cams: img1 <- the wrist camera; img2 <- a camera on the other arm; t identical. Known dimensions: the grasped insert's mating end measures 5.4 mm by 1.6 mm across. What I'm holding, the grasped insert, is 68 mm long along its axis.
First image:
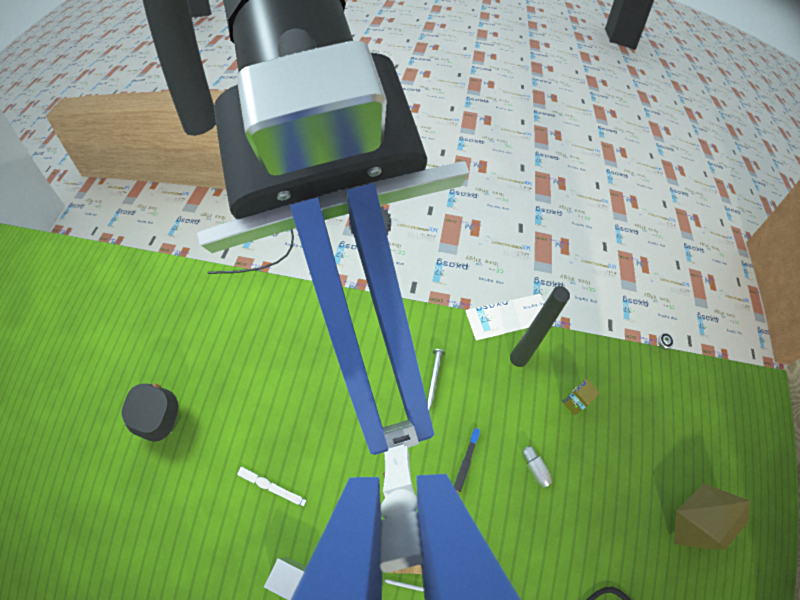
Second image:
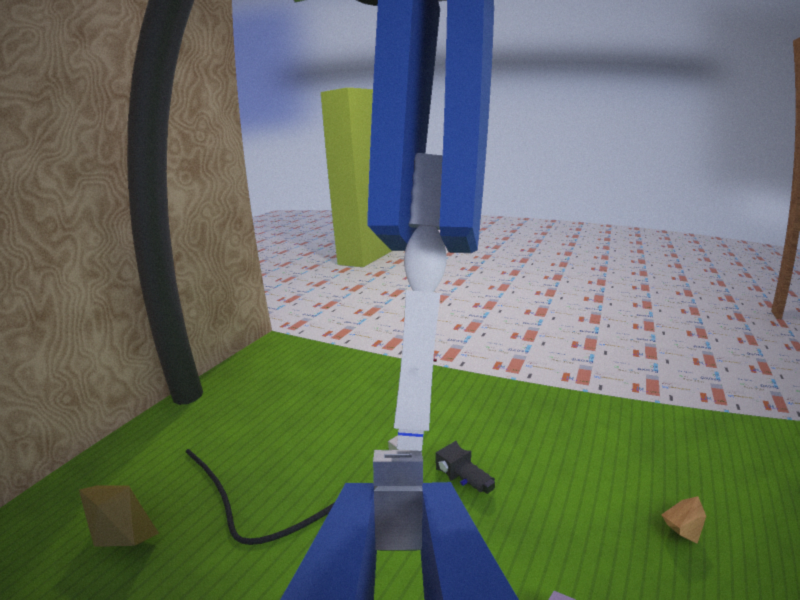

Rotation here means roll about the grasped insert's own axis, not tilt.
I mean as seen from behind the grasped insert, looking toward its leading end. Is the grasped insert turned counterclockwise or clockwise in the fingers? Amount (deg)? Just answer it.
15 deg counterclockwise
